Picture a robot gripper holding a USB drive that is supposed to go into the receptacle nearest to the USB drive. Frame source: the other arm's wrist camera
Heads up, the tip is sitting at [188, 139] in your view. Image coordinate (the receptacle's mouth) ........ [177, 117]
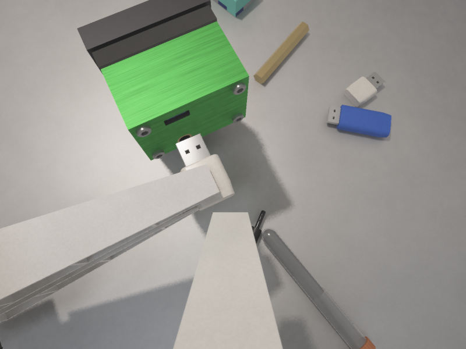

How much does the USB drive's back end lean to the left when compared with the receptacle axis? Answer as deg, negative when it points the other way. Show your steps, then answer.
Tip at [188, 139]
30 mm back along its center line: [216, 199]
If it were straight, that would be at [217, 198]
The difference has a component of 1.9 px to the left
At about 2.33 px/mm, that's 1.9 / 2.33 = 0.8 mm
Its back end leans asin(0.8 / 30) = 2° that way, so its tip points to the right
So: 2
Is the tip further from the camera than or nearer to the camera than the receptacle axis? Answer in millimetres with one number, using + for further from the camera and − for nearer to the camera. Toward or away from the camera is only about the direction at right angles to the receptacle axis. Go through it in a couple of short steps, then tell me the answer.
Tip at [188, 139], receptacle at [177, 117]
Gap along the axis ≈ 12.5 mm
Pushed straight in, it lands at [176, 117]
Its miss has a component of 0.9 px nearer to the camera
Scale that way ≈ 1.02 px/mm
Offset = 0.9 / 1.02 = 0.9 mm
So: -0.9
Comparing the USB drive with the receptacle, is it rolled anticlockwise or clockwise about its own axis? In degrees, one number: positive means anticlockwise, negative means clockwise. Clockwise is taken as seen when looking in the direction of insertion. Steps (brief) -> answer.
Across its tip, its midline runs from [175, 145] to [200, 134]
Matched to the receptacle, that would run from [175, 145] to [200, 134]
So it's rolled about 0°
So: 0
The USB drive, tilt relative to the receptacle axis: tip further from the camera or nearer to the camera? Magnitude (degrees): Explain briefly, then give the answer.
If it were straight, the USB drive would be seen about 67° from end-on
It's seen about 71° from end-on
Its back end leans 71 - 67 = 4° further from the camera, so its tip points nearer to the camera
So: Nearer, 4°
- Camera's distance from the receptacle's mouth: 15.7 cm
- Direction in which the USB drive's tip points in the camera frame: [-0.43, -0.89, 0.18]
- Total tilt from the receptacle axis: 4°
